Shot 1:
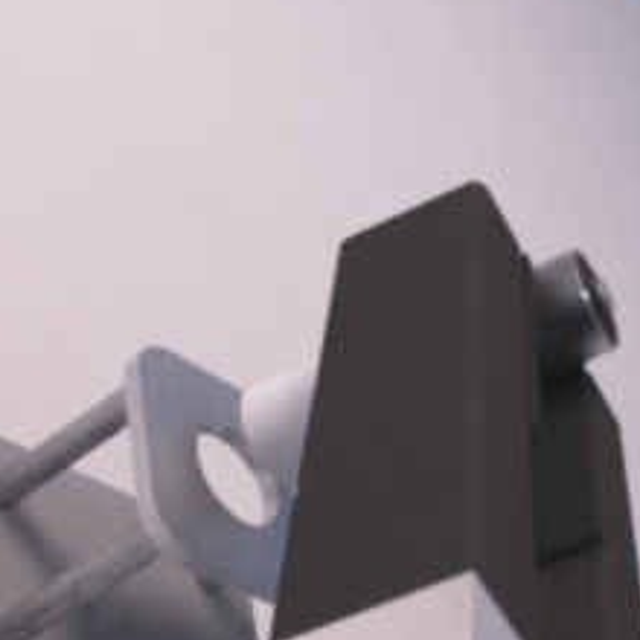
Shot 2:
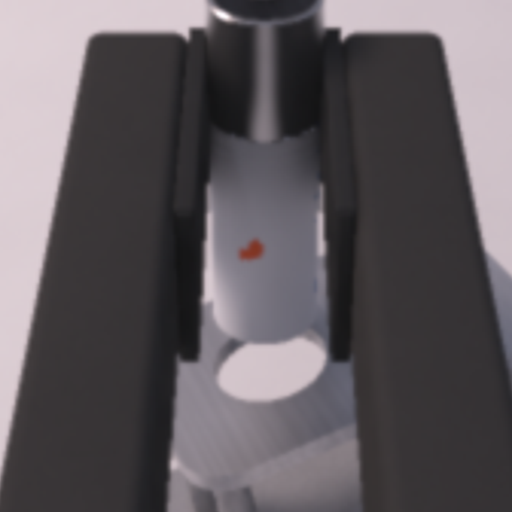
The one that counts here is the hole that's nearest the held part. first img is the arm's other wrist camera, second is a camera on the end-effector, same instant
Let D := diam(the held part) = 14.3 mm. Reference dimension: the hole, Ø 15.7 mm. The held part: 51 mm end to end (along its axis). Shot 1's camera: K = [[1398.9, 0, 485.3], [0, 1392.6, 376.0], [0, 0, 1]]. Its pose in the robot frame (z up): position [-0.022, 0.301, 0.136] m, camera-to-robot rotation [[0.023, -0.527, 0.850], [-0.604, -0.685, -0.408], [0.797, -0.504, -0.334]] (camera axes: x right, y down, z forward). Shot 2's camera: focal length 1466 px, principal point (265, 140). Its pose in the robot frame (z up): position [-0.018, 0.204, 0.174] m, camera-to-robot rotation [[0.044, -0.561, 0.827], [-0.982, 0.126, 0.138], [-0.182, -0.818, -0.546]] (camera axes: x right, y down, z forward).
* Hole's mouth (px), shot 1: (238, 474)
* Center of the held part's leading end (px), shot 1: (267, 437)
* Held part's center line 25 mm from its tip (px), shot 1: (427, 370)
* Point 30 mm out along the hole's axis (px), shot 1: (410, 362)
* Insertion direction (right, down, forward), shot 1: [-0.80, 0.50, 0.33]
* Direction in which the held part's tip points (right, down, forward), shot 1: [-0.89, 0.37, 0.25]
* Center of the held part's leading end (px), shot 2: (265, 312)
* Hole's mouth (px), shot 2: (269, 360)
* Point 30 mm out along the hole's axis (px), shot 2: (226, 185)
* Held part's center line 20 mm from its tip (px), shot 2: (265, 195)
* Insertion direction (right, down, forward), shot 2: [0.18, 0.82, 0.55]
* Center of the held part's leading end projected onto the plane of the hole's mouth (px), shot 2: (270, 334)
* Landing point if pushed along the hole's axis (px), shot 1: (244, 452)
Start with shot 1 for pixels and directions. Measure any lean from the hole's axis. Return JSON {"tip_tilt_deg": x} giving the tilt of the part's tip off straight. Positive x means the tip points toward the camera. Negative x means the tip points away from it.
{"tip_tilt_deg": 4}
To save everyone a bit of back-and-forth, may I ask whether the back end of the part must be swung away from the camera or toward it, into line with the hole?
Toward
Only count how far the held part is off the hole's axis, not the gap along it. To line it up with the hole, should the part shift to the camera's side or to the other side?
the camera's side
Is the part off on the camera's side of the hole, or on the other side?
the other side
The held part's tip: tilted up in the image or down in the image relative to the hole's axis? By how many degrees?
10° up
